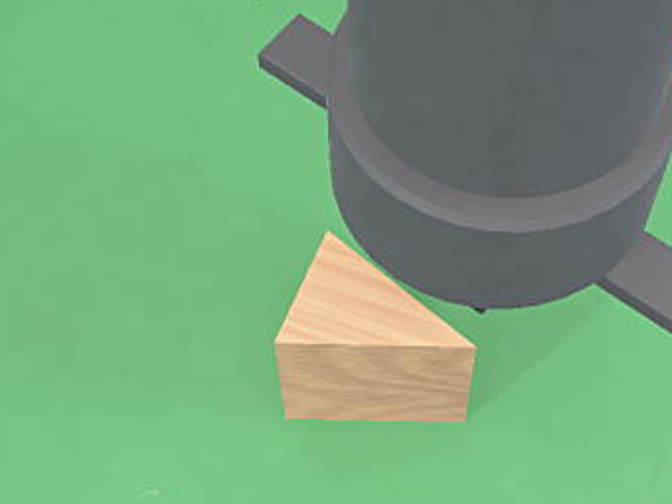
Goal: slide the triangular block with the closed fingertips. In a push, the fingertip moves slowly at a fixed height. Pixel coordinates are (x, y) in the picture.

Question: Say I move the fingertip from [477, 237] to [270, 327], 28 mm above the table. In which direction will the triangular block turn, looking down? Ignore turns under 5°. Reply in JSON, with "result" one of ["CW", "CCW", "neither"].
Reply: {"result": "CCW"}
